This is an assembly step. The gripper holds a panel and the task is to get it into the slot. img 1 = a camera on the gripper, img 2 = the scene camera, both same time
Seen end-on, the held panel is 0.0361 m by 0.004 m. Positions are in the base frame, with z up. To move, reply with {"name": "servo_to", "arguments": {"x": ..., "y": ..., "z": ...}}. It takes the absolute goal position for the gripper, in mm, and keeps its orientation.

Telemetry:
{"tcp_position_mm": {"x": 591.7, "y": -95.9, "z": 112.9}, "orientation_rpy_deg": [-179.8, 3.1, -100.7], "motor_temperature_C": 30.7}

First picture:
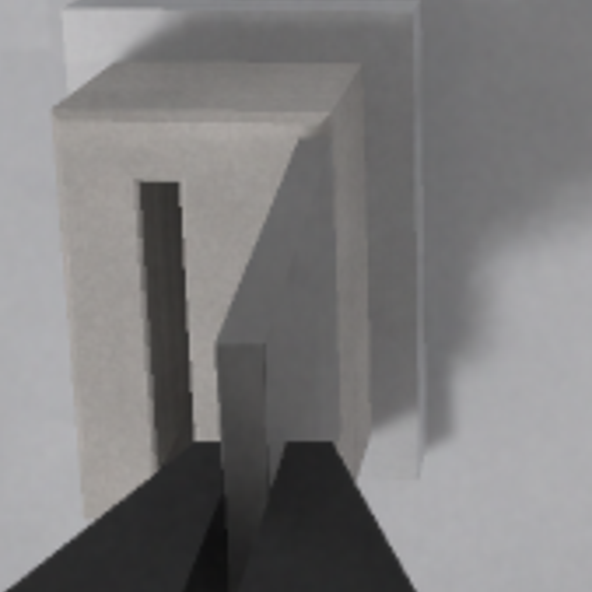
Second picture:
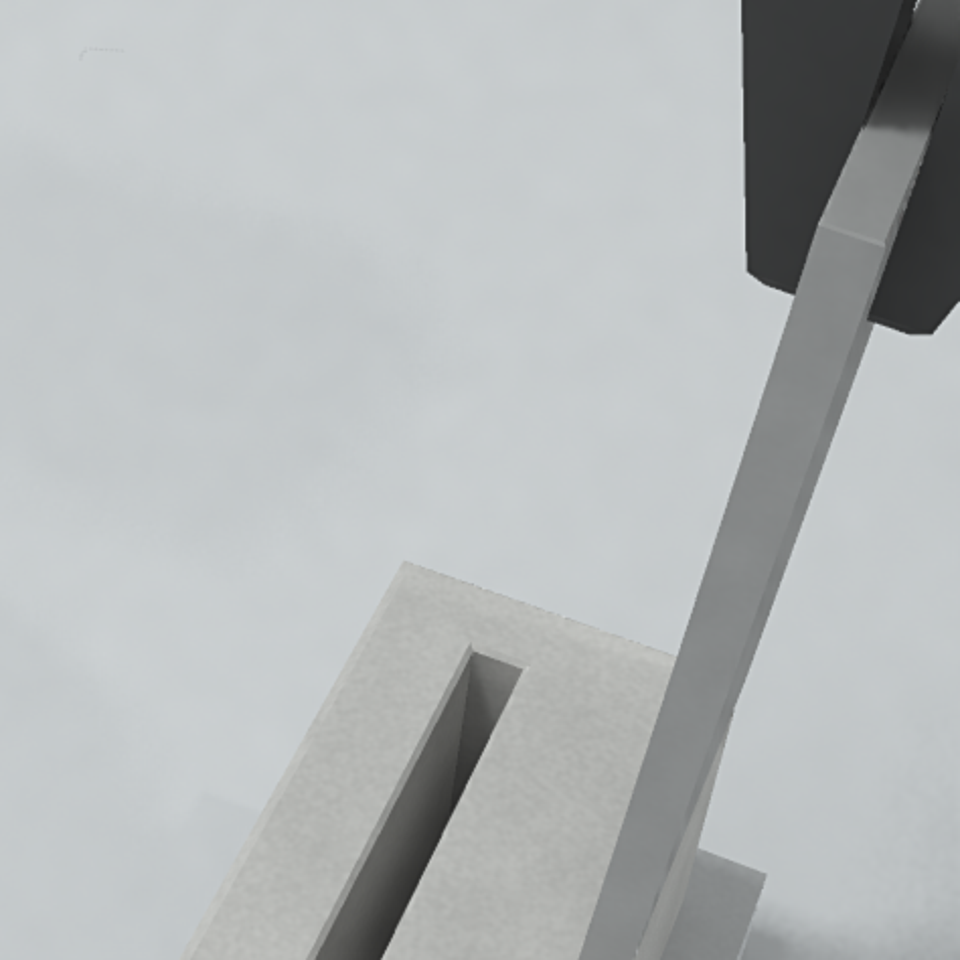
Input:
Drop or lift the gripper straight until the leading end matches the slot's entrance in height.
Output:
{"name": "servo_to", "arguments": {"x": 591.7, "y": -95.9, "z": 111.5}}
